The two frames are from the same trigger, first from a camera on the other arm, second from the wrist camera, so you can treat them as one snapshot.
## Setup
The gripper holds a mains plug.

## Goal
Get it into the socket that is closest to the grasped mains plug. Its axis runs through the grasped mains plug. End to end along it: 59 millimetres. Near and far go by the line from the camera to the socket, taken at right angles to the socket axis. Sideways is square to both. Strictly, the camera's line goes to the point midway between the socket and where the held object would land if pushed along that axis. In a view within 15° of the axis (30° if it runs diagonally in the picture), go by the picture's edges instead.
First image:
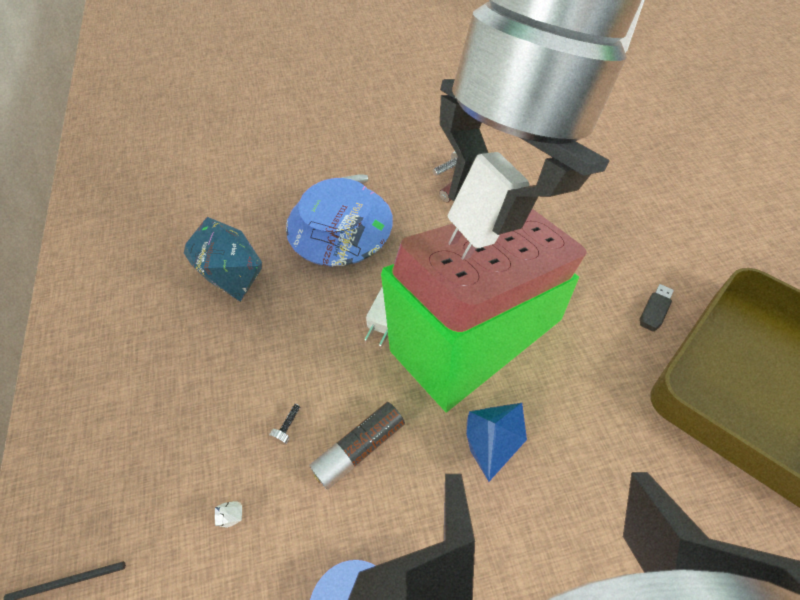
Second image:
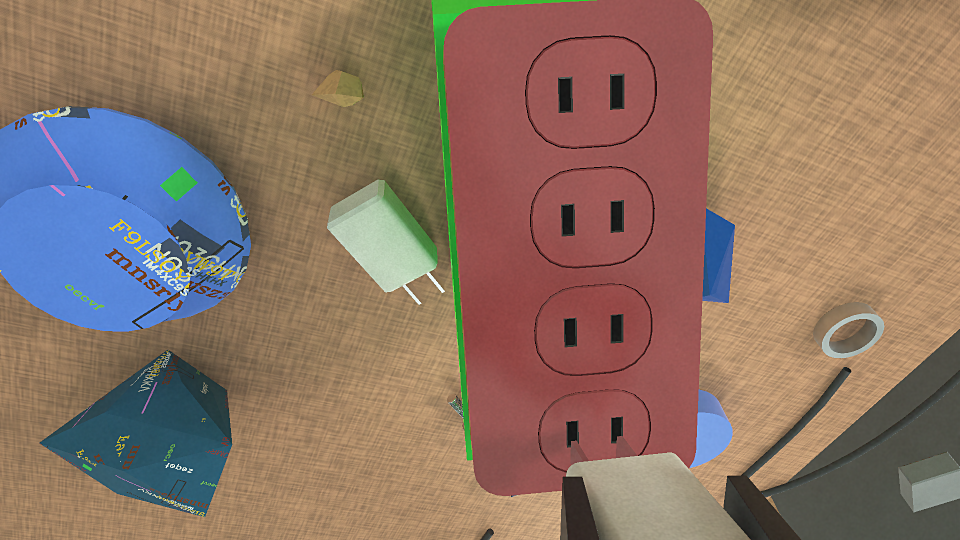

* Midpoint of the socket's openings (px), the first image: (454, 267)
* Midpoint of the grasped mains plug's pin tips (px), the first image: (458, 251)
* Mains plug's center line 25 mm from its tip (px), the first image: (476, 218)
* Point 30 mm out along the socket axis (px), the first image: (471, 226)
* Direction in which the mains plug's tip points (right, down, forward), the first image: [-0.31, 0.65, 0.70]
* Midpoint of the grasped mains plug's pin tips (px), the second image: (595, 448)
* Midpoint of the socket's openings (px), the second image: (594, 432)
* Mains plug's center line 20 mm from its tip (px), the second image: (626, 494)
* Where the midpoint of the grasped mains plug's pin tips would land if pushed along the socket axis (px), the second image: (586, 428)
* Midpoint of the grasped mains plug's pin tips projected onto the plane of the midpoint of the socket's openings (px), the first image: (453, 264)
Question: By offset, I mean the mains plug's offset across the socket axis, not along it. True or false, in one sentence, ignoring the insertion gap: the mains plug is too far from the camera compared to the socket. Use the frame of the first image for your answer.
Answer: True, it is too far from the camera.
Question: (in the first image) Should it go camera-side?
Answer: Yes.
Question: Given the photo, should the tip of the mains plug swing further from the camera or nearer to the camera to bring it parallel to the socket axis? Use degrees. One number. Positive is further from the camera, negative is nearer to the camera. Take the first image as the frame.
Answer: -3.5
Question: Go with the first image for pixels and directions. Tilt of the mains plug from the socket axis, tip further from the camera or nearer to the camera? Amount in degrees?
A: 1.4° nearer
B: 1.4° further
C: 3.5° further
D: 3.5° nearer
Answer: C
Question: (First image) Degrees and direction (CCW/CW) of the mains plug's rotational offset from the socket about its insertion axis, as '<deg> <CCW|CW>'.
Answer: 3.2 CW
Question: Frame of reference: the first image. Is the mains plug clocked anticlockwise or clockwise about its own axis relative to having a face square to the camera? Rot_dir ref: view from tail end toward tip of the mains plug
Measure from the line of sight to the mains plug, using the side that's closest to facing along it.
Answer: Clockwise
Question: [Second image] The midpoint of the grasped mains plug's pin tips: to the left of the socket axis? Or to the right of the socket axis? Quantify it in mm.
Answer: 1.6 mm left
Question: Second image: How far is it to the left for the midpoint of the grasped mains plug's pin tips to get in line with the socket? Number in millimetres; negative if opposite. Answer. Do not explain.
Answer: -1.6
